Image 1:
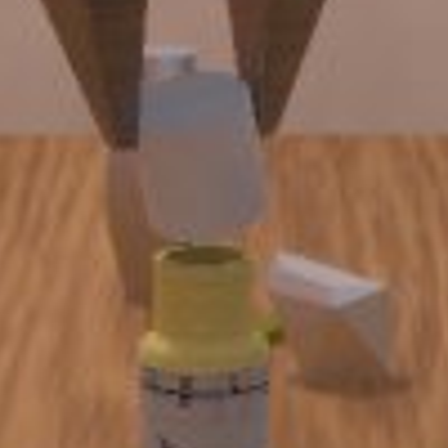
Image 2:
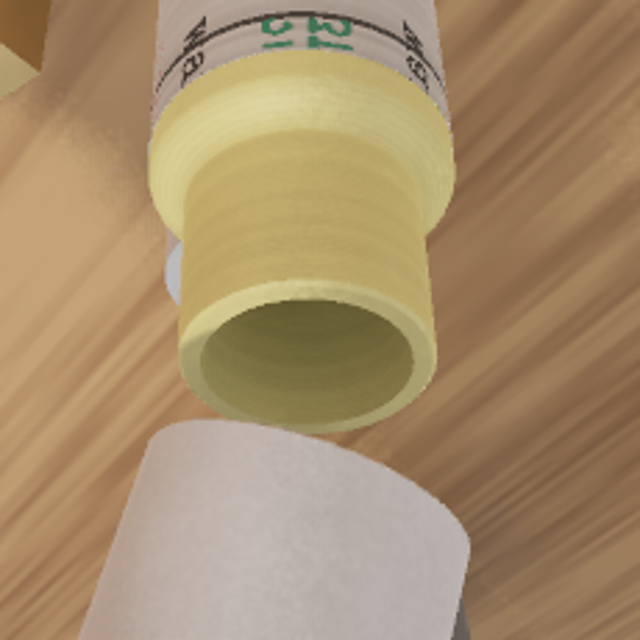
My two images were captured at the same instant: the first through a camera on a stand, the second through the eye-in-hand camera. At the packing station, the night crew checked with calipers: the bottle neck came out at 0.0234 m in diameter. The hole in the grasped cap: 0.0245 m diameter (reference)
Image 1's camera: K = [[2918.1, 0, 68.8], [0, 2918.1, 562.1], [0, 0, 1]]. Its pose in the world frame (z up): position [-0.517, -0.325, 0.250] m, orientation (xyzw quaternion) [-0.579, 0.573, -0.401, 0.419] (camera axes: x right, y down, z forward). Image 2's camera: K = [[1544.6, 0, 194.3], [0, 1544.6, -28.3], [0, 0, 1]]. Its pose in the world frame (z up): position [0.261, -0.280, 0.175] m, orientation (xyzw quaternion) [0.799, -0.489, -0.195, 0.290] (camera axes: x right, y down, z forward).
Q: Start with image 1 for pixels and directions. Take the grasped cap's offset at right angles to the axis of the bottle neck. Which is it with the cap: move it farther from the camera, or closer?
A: Move it farther from the camera, 3.0 mm.

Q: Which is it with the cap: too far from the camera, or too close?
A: Too close to the camera, 3.0 mm.

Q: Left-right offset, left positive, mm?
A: -1.3 mm

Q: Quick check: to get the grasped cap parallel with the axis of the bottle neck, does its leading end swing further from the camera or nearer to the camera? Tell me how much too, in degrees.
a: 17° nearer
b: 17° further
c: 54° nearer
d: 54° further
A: a

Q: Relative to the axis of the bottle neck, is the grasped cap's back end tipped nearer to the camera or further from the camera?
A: Nearer

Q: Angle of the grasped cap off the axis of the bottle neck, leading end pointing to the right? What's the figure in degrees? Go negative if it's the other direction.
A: +10

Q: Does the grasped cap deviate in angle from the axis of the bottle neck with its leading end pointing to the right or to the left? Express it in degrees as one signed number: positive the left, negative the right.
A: -10
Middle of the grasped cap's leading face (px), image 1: (209, 210)
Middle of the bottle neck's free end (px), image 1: (204, 255)
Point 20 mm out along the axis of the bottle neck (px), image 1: (204, 171)
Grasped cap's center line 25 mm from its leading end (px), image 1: (190, 116)
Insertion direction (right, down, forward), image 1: [0.02, 0.95, 0.33]
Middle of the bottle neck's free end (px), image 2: (306, 364)
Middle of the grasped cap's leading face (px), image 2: (305, 499)
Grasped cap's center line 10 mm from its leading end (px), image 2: (272, 614)
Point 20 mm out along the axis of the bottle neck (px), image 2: (313, 575)
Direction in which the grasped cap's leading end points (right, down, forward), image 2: [0.32, -0.75, 0.59]
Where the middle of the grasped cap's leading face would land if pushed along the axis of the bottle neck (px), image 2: (302, 385)
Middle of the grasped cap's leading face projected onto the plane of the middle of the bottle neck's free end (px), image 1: (209, 258)

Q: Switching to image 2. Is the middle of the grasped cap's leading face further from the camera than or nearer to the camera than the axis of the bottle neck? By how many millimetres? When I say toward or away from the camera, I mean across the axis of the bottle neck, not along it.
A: Further, 3.3 mm

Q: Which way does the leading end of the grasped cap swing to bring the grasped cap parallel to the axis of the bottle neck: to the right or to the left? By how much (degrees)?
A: Left, 17°

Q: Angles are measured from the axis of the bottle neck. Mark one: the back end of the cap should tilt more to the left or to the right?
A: right
